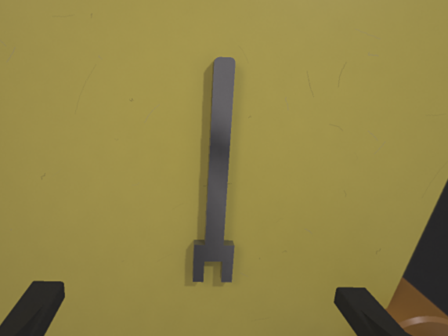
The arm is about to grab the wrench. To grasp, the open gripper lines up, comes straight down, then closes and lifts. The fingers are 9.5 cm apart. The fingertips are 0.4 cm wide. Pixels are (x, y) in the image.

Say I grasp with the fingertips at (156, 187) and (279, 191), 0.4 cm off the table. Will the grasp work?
Yes.
